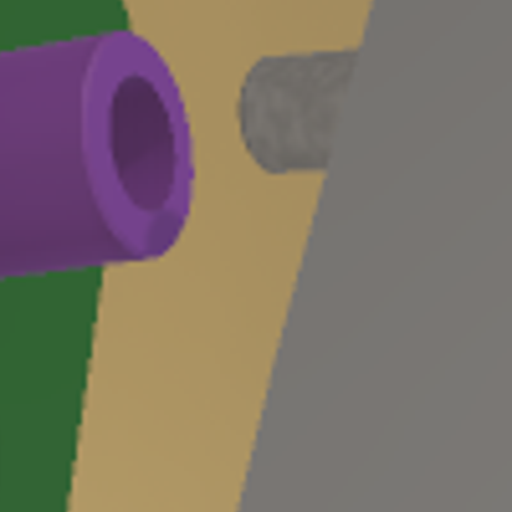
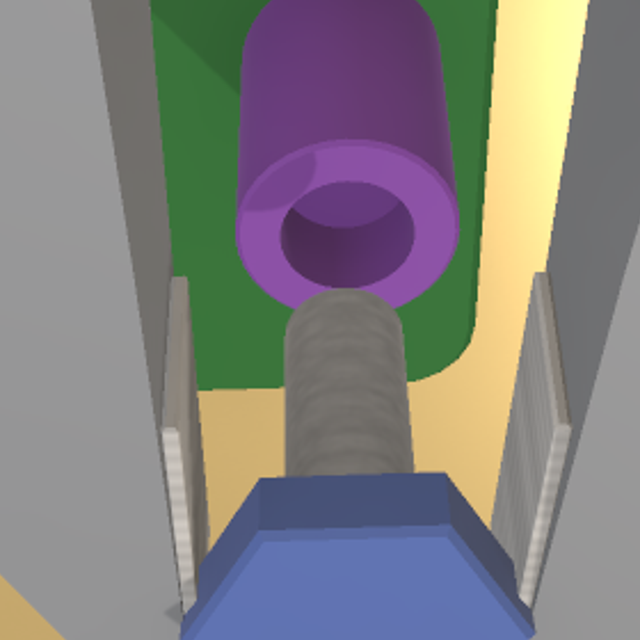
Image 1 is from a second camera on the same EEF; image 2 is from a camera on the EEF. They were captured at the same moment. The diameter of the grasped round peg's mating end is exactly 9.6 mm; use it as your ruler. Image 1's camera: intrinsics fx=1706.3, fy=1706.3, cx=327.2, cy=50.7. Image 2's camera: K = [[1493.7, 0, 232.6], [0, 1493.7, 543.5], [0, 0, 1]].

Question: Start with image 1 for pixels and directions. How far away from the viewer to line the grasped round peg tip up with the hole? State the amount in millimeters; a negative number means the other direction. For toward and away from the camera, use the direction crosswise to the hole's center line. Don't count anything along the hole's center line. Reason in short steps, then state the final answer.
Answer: Image 1: tip at (260, 115), hole at (143, 143)
Image 2: tip at (343, 330), hole at (347, 236)
Let g be the gap along the axis, d the offset away from image 1's camera, and s the offset downward in image 1
s ≈ -0.8 mm
In image 1 it looks 9.7 mm out along the axis: 0.89 g + 0.46 d = 9.7
In image 2 it looks -0.6 mm across the axis (right is positive): -0.85 d - 0.53 s = -0.6
Solving: g = 10.3 mm, d = 1.2 mm
Final answer: -1.2

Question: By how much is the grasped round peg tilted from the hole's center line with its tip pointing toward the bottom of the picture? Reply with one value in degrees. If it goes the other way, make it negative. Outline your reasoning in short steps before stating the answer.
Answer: Tip at (260, 115)
10 mm back along its center line: (373, 107)
If it were straight, that would be at (374, 97)
The difference has a component of 9.7 px toward the bottom of the picture
At about 12.56 px/mm, that's 9.7 / 12.56 = 0.8 mm
Its tail end leans asin(0.8 / 10) = 5° that way, so its tip points toward the top of the picture
Final answer: -5

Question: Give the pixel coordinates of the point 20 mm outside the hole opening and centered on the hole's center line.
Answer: (367, 108)

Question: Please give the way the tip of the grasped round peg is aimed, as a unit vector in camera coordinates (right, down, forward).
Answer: [-0.91, 0.08, 0.40]

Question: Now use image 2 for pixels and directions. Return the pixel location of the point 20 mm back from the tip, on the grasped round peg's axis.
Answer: (350, 496)

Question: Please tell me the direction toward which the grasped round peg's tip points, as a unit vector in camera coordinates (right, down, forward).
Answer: [0.03, -0.70, 0.71]

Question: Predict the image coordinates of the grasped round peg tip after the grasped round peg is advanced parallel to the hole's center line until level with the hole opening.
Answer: (340, 249)

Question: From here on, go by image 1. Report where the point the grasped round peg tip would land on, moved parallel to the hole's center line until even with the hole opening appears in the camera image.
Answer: (148, 133)

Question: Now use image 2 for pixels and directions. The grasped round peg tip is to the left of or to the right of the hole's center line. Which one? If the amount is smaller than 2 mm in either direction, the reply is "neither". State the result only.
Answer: neither

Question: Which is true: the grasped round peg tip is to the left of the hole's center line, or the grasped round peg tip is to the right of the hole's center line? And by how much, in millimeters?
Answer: 0.6 mm left

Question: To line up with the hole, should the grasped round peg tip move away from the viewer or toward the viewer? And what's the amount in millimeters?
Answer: 1.3 mm toward
